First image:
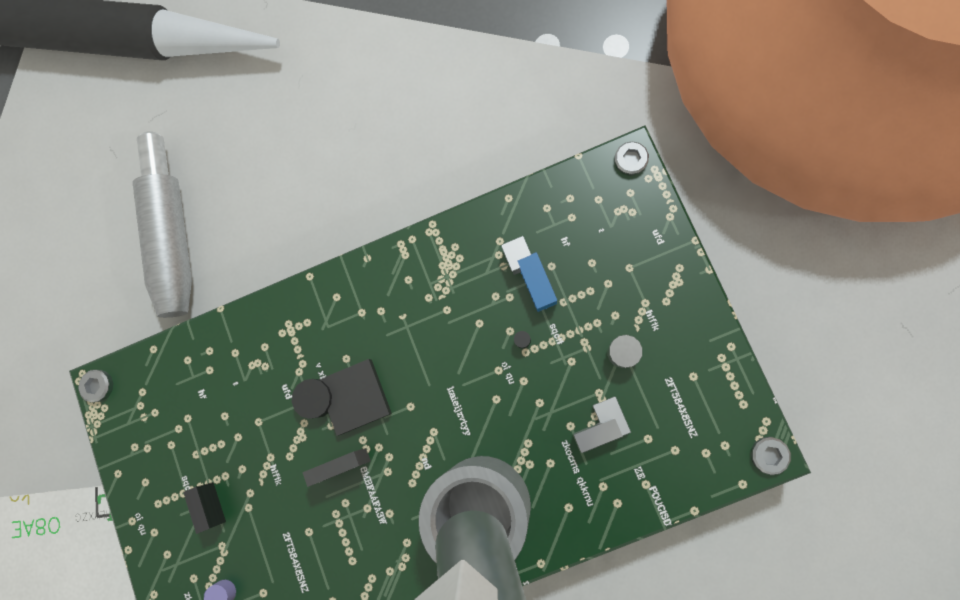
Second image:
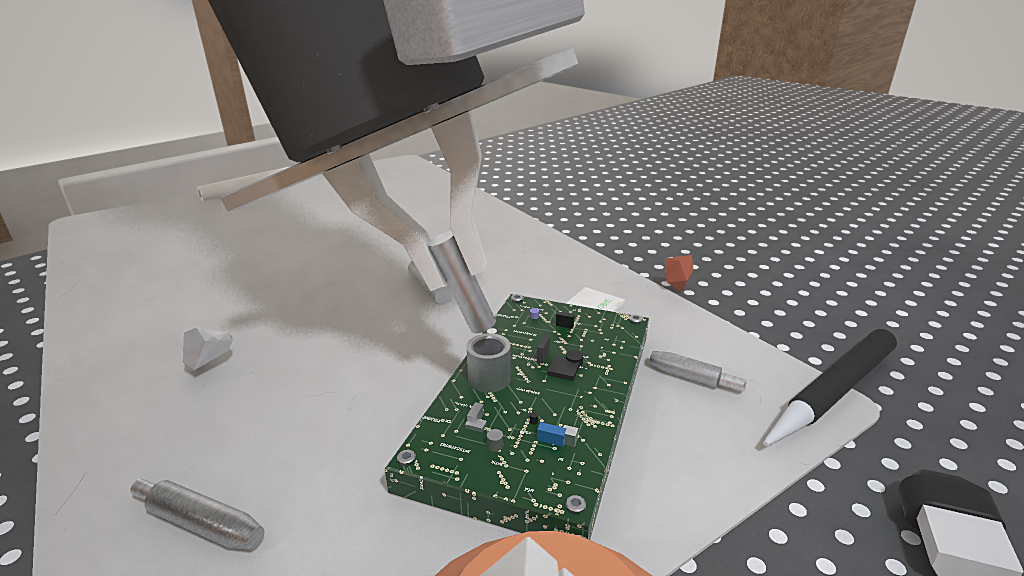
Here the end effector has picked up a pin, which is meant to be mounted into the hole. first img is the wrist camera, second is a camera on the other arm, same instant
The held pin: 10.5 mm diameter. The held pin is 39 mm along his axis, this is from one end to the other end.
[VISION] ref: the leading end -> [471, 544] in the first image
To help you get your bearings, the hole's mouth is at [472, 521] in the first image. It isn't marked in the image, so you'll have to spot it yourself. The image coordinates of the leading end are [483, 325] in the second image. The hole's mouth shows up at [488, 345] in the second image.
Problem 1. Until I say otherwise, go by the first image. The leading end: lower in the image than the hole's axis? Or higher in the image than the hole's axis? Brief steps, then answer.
Leading end at [471, 544], hole at [472, 521]
Gap along the axis ≈ 9.3 mm
Pushed straight in, it lands at [478, 531]
Its miss has a component of 9.6 px down in the image
Scale that way ≈ 6.57 px/mm
Offset = 9.6 / 6.57 = 1.5 mm
So: lower

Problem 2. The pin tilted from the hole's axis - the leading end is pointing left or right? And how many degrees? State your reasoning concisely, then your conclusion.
Leading end at [471, 544]
10 mm back along its center line: [479, 585]
If it were straight, that would be at [462, 561]
The difference has a component of 16.3 px right
At about 7.68 px/mm, that's 16.3 / 7.68 = 2.1 mm
Its tail end leans asin(2.1 / 10) = 12° that way, so its leading end points left
So: 12 degrees left

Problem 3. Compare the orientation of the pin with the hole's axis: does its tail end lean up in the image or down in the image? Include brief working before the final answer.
Leading end at [471, 544]
10 mm back along its center line: [479, 585]
If it were straight, that would be at [462, 561]
The difference has a component of 24.2 px down in the image
At about 8.08 px/mm, that's 24.2 / 8.08 = 3.0 mm
Its tail end leans asin(3.0 / 10) = 17° that way, so its leading end points up in the image
So: down
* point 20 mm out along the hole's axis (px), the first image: [454, 551]
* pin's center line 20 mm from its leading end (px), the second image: [462, 281]
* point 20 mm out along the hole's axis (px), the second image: [487, 301]
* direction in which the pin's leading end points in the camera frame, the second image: [0.37, 0.83, 0.42]
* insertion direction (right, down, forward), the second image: [0.01, 0.87, 0.49]
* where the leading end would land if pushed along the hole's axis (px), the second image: [484, 345]
